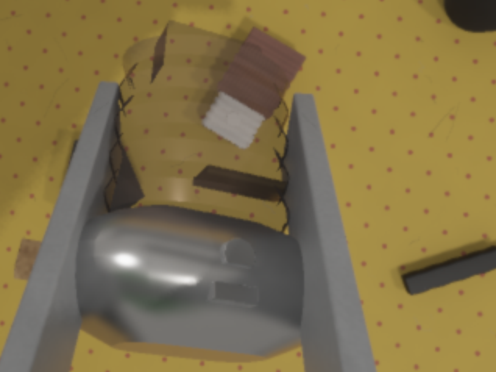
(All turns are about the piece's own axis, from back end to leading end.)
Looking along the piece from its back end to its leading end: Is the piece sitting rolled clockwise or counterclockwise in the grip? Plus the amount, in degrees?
20.6° clockwise
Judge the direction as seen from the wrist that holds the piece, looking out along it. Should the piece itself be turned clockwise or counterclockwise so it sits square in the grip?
counterclockwise
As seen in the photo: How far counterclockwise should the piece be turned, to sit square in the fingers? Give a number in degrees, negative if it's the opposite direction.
20.6
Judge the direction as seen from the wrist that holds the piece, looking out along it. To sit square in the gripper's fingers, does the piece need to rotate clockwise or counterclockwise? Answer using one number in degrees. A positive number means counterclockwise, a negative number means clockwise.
20.6
